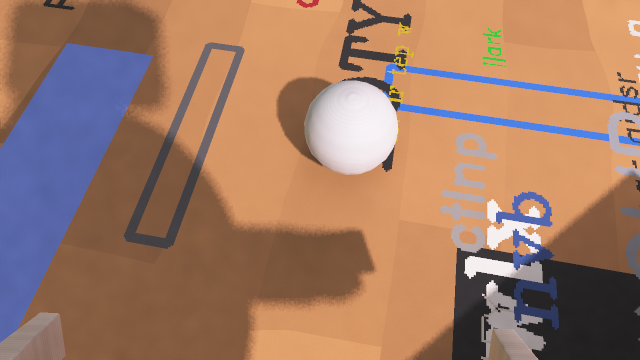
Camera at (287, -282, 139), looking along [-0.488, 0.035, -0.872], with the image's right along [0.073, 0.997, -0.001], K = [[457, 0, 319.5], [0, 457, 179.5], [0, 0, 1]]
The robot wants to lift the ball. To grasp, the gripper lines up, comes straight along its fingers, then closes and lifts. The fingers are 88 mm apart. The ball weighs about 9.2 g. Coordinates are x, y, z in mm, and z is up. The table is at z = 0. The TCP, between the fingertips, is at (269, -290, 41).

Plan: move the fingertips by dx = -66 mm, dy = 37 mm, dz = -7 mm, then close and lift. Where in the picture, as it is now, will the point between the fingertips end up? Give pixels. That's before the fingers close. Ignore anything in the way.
(397, 101)

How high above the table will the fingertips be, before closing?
34 mm

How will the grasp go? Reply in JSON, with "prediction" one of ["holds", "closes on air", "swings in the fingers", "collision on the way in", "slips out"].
{"prediction": "closes on air"}

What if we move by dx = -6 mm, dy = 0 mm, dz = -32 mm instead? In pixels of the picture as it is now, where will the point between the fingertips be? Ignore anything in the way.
(283, 342)

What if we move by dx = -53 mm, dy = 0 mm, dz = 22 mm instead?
(259, 74)

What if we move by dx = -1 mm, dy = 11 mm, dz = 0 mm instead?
(327, 333)

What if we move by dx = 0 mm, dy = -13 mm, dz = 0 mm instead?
(210, 347)

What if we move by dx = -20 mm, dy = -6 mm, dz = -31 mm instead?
(262, 292)
